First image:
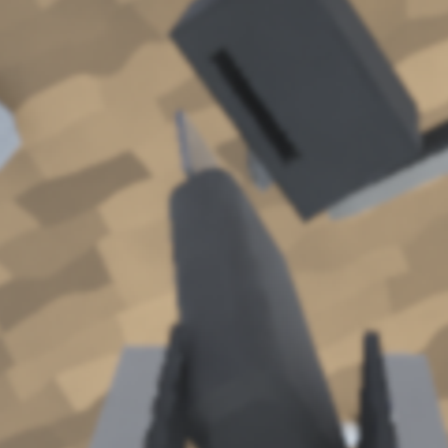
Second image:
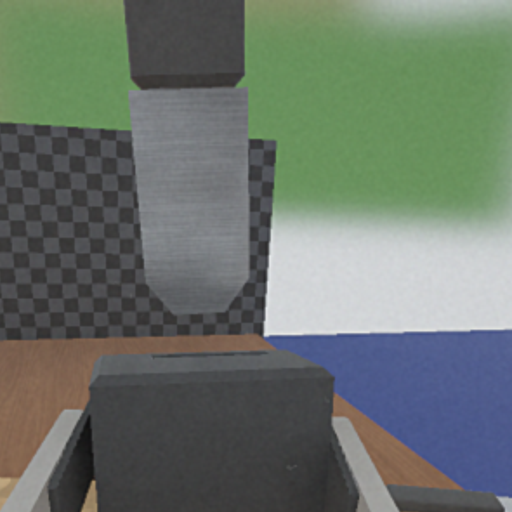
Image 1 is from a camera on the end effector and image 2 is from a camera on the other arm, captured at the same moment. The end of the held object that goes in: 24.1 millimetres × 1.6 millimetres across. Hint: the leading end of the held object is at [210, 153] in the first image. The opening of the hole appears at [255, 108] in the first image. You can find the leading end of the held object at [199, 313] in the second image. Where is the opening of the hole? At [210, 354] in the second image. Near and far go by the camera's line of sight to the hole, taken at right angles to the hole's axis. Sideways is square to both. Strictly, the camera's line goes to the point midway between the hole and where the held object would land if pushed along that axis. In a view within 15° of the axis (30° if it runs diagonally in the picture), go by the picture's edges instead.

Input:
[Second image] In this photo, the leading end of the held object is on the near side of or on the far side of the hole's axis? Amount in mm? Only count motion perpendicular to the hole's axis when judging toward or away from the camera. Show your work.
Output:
The second image: tip at [199, 313], hole at [210, 354]
The first image: tip at [210, 153], hole at [255, 108]
Let g be the gap along the axis, d the offset away from the second image's camera, and s the offset to the right in the second image
s ≈ -2.4 mm
In the second image it looks 10.0 mm out along the axis: 0.99 g + 0.15 d = 10.0
In the first image it looks -5.3 mm across the axis (right is positive): -0.7 d - 0.71 s = -5.3
Solving: g = 8.6 mm, d = 10.0 mm
Final answer: Far side, 10.0 mm
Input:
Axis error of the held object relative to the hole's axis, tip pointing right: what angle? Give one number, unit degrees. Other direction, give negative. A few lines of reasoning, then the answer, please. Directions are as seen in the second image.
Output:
Tip at [199, 313]
50 mm back along its center line: [187, 67]
If it were straight, that would be at [196, 78]
The difference has a component of 8.0 px left
At about 4.82 px/mm, that's 8.0 / 4.82 = 1.7 mm
Its tail end leans asin(1.7 / 50) = 2° that way, so its tip points right
Final answer: 2
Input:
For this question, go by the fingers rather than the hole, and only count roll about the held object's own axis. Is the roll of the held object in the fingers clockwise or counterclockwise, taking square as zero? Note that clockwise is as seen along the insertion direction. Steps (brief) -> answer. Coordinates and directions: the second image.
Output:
Across its tip, its midline runs from [173, 314] to [224, 311]
Square in the fingers, that would run from [177, 310] to [222, 315]
So it's rolled about 32° counterclockwise
Final answer: Counterclockwise
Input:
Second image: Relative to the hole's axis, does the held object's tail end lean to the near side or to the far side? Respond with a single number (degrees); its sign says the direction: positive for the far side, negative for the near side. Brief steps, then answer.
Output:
If it were straight, the held object would be seen about 86° from end-on
It's seen about 74° from end-on
Its tail end leans 86 - 74 = 12° to the near side, so its tip points to the far side
Final answer: -12
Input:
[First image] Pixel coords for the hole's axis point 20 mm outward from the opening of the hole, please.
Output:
[244, 140]
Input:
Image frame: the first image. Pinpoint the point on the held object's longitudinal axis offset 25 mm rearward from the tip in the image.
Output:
[218, 192]
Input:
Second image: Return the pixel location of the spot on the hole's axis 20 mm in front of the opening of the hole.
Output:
[209, 263]
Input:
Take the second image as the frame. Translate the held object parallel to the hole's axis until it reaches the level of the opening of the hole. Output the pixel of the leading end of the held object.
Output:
[199, 348]
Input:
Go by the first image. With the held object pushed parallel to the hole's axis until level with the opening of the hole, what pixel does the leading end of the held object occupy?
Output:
[215, 139]
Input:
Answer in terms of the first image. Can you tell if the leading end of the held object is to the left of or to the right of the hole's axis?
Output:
Left
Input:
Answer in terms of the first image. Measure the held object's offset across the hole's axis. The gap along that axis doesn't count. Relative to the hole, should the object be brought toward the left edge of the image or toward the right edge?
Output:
It should be brought toward the right edge.
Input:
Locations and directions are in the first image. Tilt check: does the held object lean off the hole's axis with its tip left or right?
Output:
Left
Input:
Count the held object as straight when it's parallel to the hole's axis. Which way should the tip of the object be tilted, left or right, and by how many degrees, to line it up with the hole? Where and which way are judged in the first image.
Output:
Right, 9 degrees
